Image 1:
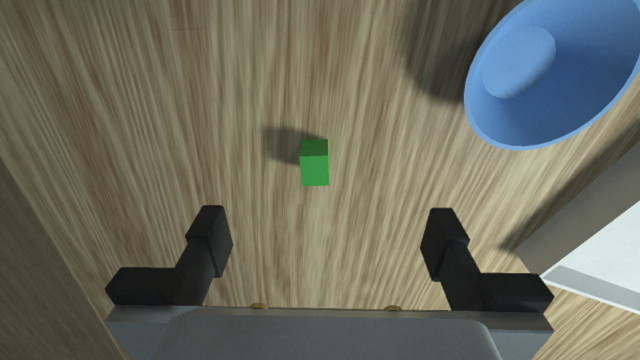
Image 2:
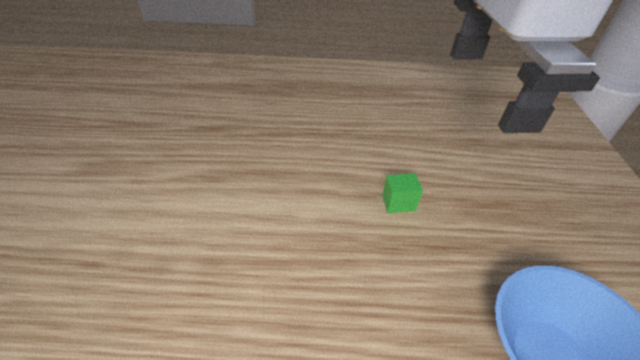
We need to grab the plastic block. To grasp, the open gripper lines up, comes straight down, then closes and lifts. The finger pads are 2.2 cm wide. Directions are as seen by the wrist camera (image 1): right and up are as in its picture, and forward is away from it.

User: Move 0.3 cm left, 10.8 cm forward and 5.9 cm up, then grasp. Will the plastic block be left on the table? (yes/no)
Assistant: yes

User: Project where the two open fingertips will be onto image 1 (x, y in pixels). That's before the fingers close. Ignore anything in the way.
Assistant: (267, 133) and (371, 133)
